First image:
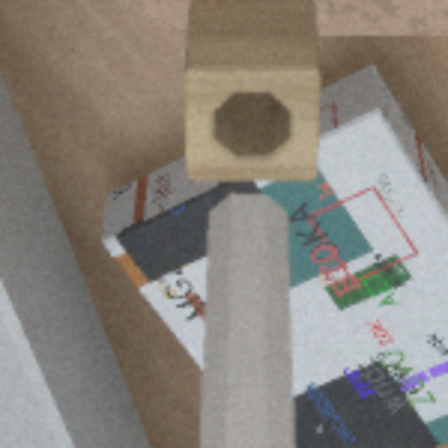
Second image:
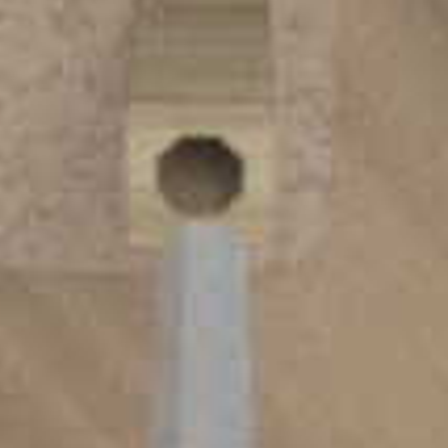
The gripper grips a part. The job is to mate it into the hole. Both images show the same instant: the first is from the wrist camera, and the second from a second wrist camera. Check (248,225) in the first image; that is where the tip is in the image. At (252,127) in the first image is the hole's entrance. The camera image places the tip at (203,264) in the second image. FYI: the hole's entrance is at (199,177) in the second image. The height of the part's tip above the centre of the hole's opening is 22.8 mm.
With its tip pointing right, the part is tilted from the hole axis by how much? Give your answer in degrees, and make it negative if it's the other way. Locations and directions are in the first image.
0
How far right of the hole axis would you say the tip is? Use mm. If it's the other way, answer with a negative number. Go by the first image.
-0.5
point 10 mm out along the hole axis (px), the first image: (252,169)
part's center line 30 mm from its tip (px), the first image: (247,395)
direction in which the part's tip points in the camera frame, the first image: [0.01, -0.54, 0.84]
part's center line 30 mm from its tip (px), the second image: (202,398)
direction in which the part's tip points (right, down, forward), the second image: [0.01, -0.46, 0.89]
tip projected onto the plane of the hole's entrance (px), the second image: (204,181)
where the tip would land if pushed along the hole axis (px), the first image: (248,124)
